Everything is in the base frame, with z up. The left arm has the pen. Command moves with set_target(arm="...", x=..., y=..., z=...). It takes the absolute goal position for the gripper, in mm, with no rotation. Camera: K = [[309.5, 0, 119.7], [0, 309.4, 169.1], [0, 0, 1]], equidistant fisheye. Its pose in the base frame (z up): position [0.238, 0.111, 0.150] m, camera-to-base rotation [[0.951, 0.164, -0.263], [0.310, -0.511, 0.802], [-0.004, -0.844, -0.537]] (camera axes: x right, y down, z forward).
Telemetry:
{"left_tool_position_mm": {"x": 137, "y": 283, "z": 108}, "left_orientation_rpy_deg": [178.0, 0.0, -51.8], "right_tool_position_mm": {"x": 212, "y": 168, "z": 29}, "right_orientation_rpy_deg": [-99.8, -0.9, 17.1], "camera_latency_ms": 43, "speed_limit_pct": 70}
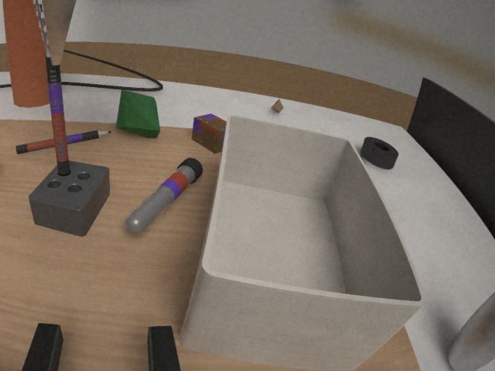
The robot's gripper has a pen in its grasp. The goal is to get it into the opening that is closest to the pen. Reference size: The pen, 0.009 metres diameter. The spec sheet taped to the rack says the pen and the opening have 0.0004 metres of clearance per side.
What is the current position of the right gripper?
{"x": 212, "y": 168, "z": 29}
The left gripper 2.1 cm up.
set_target(arm="left", x=137, y=283, z=129)
